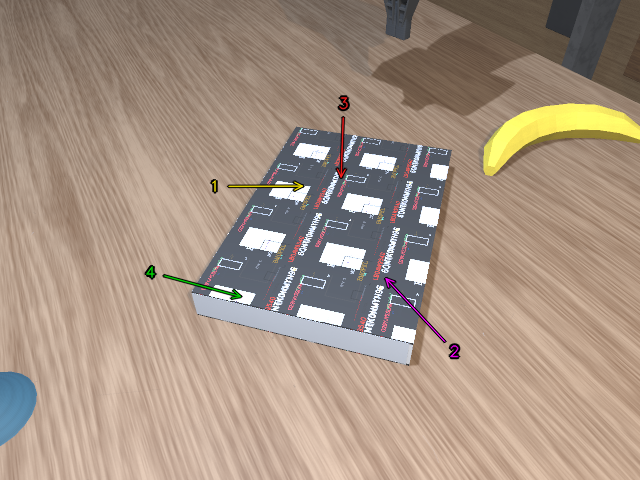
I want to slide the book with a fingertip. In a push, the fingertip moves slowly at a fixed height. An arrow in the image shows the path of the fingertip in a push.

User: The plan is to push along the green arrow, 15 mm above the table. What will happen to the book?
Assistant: It slides, and turns counterclockwise by about 15° (seen from above).
